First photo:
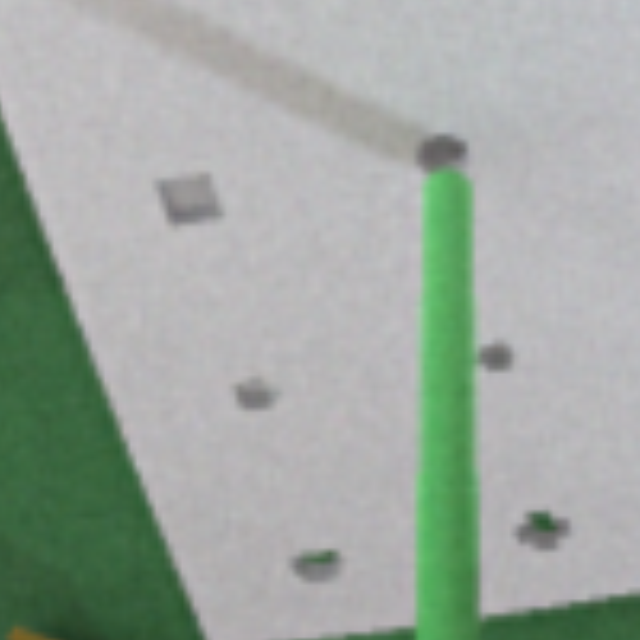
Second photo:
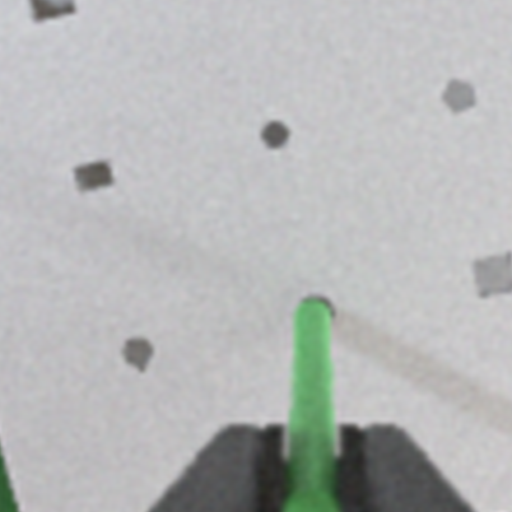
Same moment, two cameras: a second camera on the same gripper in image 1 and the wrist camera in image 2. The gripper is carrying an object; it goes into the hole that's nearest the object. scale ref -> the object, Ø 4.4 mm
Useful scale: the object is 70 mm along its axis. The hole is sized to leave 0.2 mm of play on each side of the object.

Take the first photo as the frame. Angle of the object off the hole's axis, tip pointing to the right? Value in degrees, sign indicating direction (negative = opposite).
0
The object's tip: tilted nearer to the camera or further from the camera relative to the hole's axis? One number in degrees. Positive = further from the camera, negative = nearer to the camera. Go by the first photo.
-1
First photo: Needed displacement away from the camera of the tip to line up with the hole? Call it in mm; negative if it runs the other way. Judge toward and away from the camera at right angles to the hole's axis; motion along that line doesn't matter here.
-0.6
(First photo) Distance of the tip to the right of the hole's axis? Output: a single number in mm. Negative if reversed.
0.5
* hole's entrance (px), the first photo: (442, 158)
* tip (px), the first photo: (447, 190)
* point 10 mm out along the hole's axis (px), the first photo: (441, 221)
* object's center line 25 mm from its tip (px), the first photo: (447, 370)
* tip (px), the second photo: (311, 317)
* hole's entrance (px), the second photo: (315, 313)
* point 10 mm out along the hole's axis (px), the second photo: (316, 332)
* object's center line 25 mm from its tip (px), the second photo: (311, 369)
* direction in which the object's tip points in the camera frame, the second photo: [0.00, -0.28, 0.96]
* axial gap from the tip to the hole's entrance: 4.3 mm
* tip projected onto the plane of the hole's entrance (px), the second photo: (311, 308)
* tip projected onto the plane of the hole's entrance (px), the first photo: (448, 163)
